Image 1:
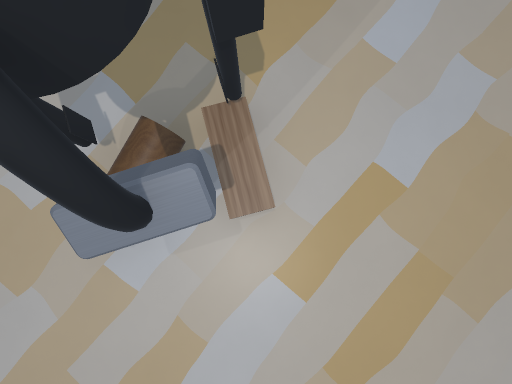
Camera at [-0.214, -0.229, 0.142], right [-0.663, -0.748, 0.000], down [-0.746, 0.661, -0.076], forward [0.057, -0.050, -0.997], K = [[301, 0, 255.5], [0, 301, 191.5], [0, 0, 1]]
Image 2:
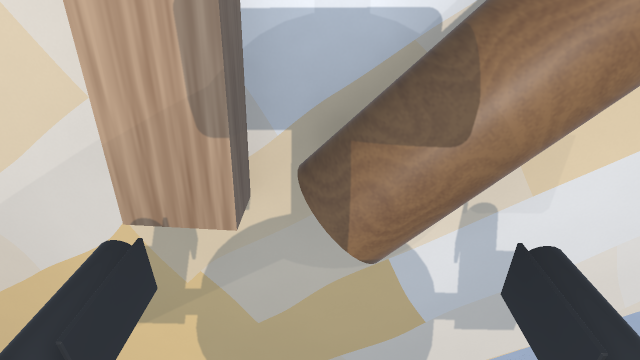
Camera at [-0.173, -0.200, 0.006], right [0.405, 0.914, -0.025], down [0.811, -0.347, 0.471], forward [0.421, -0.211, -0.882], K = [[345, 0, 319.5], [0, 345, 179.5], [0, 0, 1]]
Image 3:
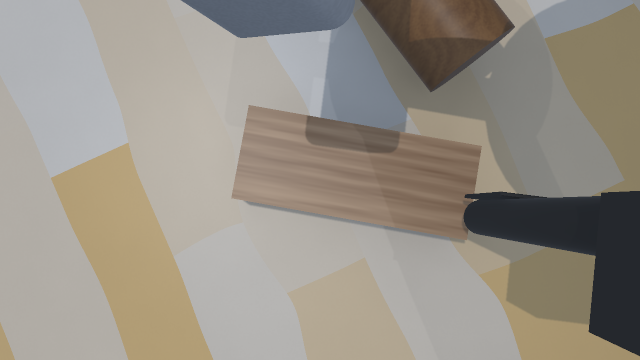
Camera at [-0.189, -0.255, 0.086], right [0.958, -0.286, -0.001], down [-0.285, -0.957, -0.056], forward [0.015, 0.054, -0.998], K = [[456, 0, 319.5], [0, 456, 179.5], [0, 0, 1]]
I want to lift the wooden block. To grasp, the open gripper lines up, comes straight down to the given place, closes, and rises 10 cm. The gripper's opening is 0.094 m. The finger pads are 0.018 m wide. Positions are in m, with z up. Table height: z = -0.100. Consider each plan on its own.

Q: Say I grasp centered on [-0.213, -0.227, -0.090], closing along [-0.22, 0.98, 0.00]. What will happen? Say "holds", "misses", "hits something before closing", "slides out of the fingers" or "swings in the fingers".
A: slides out of the fingers

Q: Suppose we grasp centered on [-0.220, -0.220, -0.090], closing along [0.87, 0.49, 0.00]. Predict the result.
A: A finger catches its edge, and pushes it aside.

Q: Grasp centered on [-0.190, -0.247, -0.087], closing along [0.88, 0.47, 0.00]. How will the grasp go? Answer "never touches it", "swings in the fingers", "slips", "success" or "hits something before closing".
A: hits something before closing

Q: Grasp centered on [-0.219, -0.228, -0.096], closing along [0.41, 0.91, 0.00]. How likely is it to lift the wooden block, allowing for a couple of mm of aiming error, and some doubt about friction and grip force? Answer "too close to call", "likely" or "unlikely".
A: too close to call
